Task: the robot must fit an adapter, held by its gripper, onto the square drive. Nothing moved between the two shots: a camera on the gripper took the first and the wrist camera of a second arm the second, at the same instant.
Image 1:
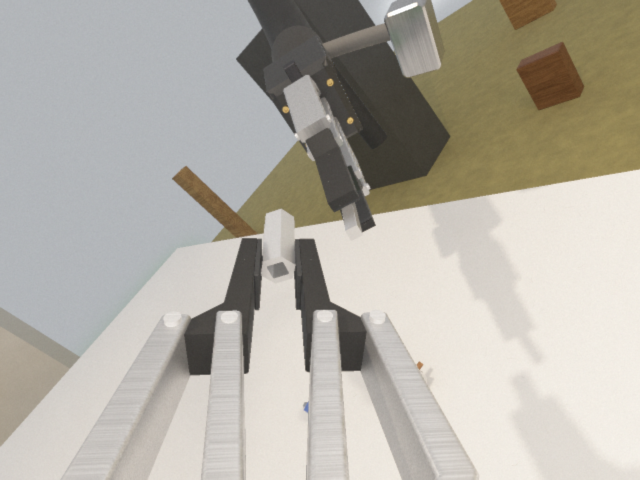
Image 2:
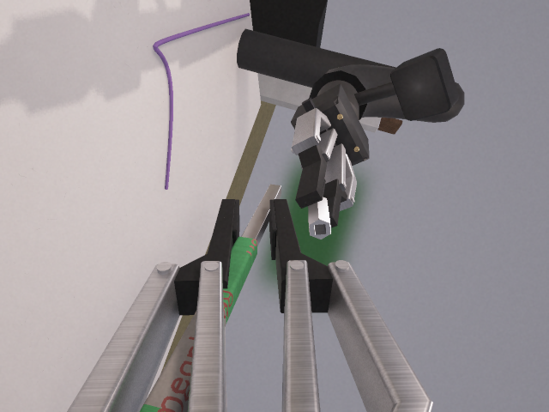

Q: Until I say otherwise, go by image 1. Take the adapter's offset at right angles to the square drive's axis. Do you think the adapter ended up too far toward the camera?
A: Yes
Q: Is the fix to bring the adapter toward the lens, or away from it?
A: Away from the lens, 11.0 mm.
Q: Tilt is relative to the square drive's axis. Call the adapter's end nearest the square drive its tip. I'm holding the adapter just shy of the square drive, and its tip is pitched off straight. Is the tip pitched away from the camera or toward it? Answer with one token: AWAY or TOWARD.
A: TOWARD
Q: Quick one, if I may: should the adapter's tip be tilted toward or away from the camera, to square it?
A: Away
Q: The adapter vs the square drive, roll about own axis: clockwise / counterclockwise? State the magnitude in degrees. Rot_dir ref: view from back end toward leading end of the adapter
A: 10.0° clockwise
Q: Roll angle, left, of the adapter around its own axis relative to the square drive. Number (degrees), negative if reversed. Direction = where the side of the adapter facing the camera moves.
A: -10.0
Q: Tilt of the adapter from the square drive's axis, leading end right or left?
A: left
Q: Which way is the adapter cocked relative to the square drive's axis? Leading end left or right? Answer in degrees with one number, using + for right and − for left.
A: -2.2
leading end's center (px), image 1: (279, 221)
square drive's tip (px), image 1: (354, 233)
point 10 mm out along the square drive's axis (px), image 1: (356, 243)
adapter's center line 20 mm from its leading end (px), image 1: (278, 250)
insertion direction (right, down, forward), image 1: [-0.02, -0.50, 0.87]
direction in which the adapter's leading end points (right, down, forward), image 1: [-0.07, -0.62, 0.79]
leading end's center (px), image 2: (319, 229)
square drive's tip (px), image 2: (275, 190)
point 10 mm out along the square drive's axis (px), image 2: (279, 182)
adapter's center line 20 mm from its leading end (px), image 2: (318, 212)
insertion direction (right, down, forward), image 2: [-0.22, 0.48, -0.85]
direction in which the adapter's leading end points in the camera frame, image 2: [-0.07, 0.46, -0.88]
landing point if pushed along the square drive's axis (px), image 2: (318, 235)
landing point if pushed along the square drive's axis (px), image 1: (280, 215)
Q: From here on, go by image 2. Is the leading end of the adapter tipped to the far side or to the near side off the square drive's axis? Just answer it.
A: near side
